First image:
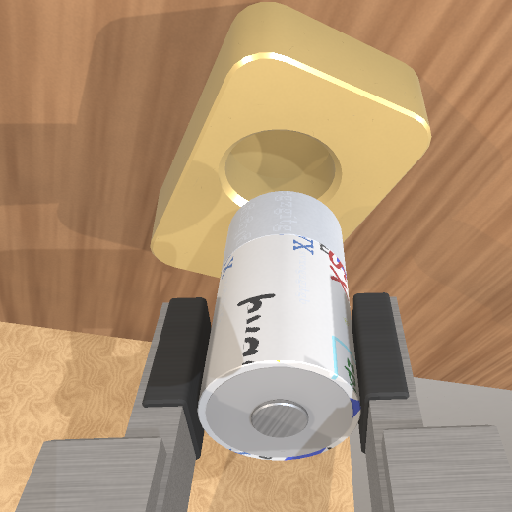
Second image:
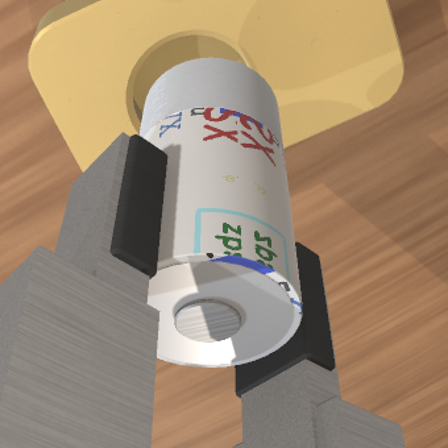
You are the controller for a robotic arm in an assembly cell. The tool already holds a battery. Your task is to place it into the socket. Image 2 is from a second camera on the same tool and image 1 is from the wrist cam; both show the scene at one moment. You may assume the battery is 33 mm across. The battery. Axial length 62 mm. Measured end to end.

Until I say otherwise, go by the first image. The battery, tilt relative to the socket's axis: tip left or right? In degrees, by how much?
1 deg right

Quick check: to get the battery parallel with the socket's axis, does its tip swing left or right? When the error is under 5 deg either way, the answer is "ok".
ok

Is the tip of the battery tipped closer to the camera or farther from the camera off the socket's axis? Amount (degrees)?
16 deg farther

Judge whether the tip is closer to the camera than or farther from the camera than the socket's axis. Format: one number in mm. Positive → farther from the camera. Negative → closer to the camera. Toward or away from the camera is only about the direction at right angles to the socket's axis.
3

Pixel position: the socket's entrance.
(280,177)

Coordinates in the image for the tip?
(285,239)

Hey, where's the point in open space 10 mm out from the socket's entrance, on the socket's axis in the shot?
(280,201)

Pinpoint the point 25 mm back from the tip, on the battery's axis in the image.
(283,297)

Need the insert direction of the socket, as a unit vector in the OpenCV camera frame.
[-0.05, -0.82, 0.57]

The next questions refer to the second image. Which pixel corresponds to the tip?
(211,115)

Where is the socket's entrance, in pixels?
(194,96)

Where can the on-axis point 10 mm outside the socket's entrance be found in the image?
(199,109)

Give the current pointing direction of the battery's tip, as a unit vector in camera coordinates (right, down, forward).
[-0.04, -0.62, 0.78]

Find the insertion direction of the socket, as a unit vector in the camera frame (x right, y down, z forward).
[-0.23, -0.43, 0.87]

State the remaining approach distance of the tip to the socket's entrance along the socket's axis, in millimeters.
22 mm

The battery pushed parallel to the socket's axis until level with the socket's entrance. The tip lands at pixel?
(197,85)

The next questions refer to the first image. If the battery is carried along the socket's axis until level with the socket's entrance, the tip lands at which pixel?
(285,183)

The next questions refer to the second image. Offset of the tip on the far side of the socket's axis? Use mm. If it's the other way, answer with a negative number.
-2

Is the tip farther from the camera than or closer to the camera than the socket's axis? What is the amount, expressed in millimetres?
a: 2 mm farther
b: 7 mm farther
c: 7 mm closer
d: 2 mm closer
d

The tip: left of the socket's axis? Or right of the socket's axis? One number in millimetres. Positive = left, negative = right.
-2

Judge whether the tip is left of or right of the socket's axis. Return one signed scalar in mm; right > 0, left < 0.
2

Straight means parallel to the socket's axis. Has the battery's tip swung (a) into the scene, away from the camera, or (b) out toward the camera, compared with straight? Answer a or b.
b

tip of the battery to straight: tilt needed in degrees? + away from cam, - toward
+8°
